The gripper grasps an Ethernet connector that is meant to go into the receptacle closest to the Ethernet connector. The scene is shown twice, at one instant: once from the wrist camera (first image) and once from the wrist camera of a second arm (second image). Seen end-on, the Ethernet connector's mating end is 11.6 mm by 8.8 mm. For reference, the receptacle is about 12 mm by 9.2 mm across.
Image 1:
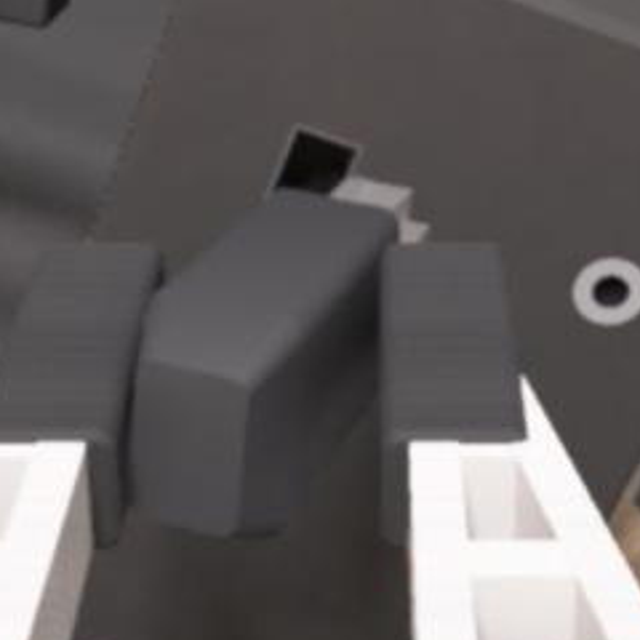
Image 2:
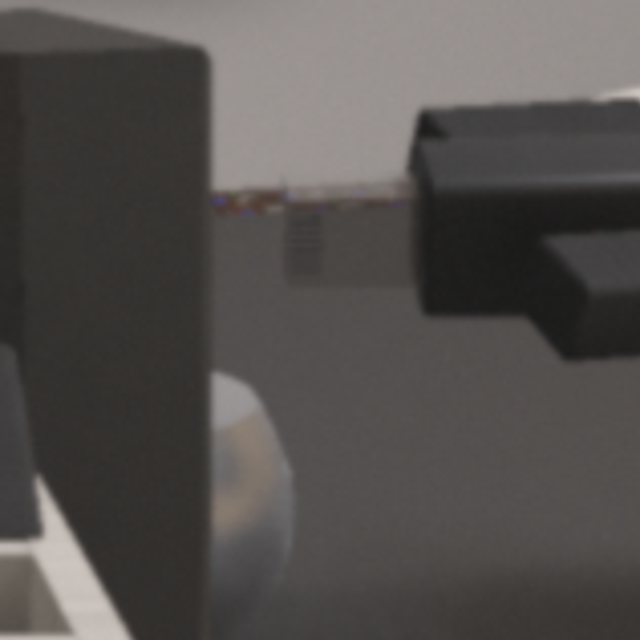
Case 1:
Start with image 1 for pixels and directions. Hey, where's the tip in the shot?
[374, 237]
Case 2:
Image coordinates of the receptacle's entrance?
[308, 185]
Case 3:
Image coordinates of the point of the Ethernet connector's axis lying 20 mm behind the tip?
[309, 310]
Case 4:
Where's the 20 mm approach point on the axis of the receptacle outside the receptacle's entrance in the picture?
[300, 275]
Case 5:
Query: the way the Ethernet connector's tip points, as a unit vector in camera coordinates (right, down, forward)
[0.29, -0.20, 0.94]
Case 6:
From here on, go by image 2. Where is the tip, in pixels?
[284, 231]
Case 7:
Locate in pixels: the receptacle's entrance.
[156, 294]
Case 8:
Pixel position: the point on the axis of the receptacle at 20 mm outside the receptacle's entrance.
[325, 285]
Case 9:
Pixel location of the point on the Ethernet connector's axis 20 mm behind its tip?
[463, 227]
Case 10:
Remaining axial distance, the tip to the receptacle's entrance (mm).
17 mm
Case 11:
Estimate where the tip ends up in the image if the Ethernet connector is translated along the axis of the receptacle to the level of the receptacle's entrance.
[141, 238]
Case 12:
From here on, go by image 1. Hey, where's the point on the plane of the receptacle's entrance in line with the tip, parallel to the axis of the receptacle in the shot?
[375, 162]
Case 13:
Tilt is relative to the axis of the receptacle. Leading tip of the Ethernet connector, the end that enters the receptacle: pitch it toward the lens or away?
Toward the lens
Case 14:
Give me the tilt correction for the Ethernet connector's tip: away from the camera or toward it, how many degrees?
Toward the camera, 8.0°
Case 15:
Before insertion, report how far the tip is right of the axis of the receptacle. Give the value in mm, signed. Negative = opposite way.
+7
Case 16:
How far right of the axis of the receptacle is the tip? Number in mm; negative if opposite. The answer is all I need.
+7
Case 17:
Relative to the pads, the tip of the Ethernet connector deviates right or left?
Right
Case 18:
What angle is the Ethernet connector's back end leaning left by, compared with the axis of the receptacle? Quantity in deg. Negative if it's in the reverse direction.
+16.9
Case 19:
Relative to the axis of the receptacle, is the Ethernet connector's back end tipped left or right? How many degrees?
16.9° left
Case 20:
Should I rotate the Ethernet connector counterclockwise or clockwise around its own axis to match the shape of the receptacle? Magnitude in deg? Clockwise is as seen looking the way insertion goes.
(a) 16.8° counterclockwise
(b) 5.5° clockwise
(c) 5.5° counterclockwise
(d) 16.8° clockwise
d
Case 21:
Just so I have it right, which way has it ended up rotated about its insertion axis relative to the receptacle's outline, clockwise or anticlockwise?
Anticlockwise
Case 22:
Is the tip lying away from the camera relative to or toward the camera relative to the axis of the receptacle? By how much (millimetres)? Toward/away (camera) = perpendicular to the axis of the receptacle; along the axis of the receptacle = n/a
3 mm toward
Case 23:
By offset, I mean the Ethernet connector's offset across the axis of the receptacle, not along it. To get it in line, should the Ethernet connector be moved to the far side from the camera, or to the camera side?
To the far side from the camera, 3 mm.
